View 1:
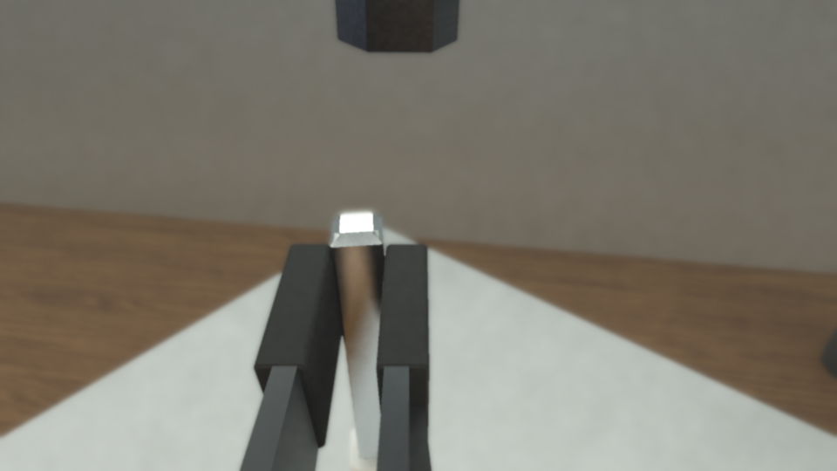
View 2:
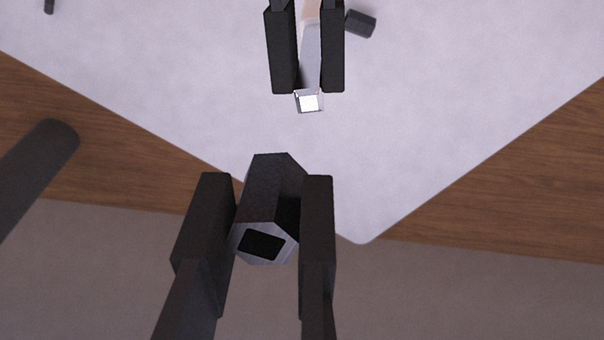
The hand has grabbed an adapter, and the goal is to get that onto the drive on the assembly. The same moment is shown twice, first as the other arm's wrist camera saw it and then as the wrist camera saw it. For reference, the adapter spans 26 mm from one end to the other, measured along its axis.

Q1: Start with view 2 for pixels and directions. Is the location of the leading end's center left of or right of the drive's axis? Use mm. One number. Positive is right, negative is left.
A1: -7
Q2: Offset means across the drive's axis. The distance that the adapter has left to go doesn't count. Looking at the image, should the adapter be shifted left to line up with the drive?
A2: No
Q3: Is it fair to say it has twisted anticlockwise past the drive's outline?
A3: No
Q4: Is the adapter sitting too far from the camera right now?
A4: Yes
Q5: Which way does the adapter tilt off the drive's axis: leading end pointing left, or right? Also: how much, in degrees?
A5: right, 1.7°
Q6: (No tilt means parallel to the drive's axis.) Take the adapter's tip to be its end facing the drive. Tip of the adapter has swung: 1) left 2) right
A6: 2
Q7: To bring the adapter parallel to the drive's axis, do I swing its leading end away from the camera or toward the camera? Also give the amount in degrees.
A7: away, 1.0°
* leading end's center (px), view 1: (397, 41)
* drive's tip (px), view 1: (356, 222)
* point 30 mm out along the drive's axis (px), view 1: (339, 51)
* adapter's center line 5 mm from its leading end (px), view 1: (397, 7)
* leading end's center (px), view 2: (276, 174)
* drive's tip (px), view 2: (308, 103)
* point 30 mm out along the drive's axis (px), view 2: (303, 158)
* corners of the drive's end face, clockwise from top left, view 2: (295, 94), (318, 91), (321, 111), (299, 114)
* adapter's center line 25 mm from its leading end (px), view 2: (261, 243)
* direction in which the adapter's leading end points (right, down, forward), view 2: [0.09, -0.67, 0.74]
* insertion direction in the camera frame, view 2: [0.06, -0.66, 0.75]
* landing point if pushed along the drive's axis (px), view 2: (286, 118)
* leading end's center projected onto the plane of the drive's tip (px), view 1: (403, 206)
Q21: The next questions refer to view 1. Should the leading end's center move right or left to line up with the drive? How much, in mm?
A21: left, 9 mm
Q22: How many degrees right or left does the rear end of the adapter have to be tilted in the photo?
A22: 1.9° left.
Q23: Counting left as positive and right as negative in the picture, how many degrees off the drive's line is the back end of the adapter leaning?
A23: -1.9°
